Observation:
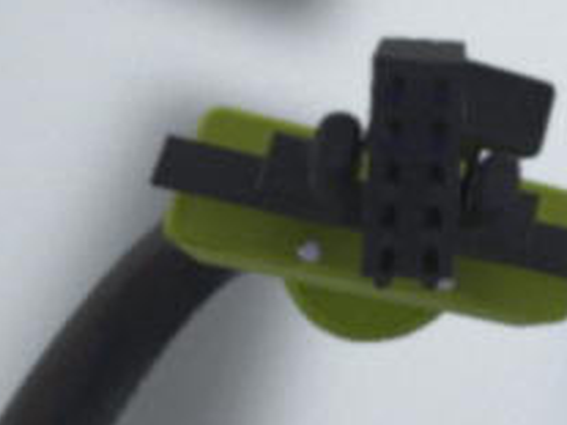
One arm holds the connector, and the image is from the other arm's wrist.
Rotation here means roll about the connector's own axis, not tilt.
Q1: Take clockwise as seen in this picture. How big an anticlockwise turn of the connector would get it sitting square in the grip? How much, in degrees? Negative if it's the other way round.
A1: -12
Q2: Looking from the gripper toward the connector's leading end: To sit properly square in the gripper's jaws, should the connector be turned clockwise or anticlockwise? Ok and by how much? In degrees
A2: 12 degrees anticlockwise
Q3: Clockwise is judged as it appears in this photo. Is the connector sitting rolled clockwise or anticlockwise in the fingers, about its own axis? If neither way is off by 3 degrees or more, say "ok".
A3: Anticlockwise
